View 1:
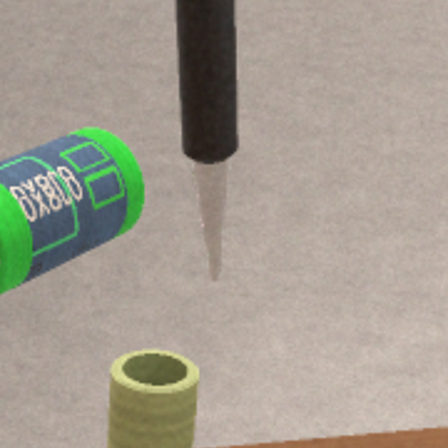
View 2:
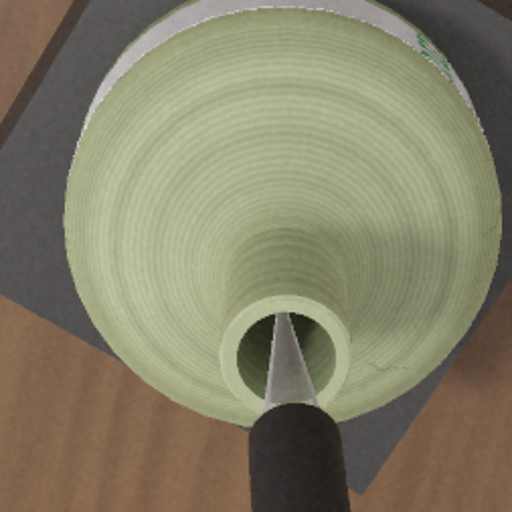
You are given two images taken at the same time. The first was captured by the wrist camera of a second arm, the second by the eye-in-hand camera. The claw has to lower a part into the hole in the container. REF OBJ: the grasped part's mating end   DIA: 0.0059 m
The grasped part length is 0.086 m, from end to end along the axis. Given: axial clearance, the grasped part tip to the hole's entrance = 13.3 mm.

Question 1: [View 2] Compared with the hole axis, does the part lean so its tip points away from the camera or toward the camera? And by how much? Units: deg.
toward, 9°
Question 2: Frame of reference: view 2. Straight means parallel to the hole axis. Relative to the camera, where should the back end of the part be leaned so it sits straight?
Toward the camera
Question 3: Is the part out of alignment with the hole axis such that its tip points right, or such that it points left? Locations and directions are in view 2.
left
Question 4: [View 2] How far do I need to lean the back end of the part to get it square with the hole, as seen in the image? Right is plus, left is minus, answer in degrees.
-2°
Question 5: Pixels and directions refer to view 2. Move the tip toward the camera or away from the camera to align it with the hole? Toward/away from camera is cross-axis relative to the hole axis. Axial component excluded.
away
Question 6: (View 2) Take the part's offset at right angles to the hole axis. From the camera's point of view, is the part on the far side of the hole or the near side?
The near side
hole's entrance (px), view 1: [155, 369]
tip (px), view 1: [215, 279]
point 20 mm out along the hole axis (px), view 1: [163, 251]
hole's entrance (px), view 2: [286, 358]
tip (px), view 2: [282, 315]
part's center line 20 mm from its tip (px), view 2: [293, 428]
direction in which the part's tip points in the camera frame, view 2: [-0.04, -0.43, 0.90]
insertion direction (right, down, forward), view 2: [0.00, -0.29, 0.96]
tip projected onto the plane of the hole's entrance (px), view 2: [281, 268]
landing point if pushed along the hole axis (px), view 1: [208, 355]
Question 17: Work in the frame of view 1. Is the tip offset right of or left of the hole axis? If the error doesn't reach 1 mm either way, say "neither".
right
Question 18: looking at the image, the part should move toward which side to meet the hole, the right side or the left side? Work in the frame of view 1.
the left side
